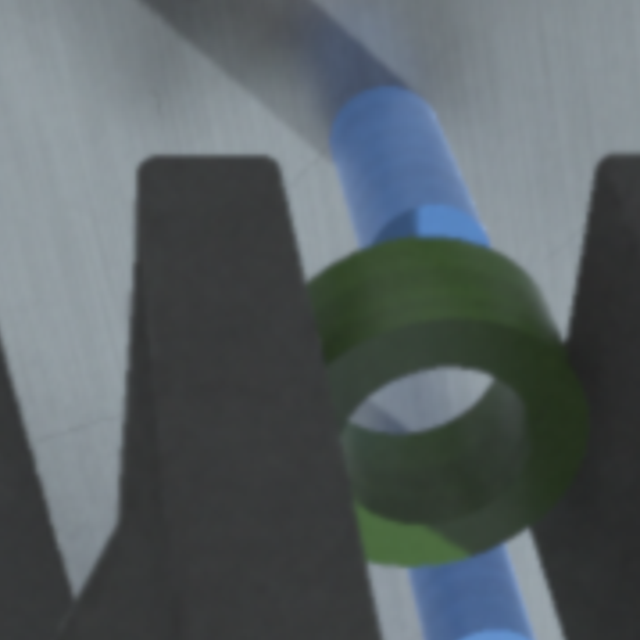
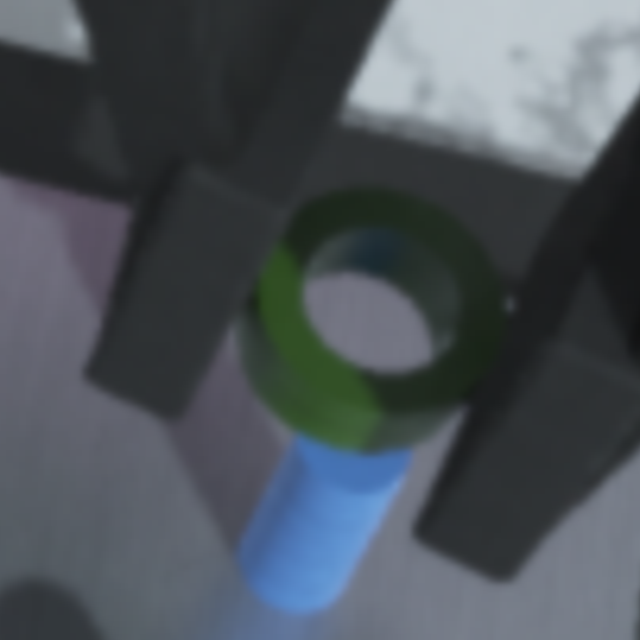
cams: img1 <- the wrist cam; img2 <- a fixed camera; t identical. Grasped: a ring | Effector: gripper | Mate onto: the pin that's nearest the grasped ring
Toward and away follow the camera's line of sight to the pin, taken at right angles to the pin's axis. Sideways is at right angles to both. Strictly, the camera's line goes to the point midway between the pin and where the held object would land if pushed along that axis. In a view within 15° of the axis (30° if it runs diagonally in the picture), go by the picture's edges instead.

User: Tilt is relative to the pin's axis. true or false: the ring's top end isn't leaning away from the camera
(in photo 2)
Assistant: true
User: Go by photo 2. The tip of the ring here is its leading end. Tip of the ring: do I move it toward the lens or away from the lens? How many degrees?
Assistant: Toward the lens, 6°
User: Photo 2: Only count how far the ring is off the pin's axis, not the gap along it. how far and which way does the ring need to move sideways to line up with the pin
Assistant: 3.0 mm right
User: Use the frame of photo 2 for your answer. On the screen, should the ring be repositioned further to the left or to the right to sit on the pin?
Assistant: It should be repositioned further to the right.
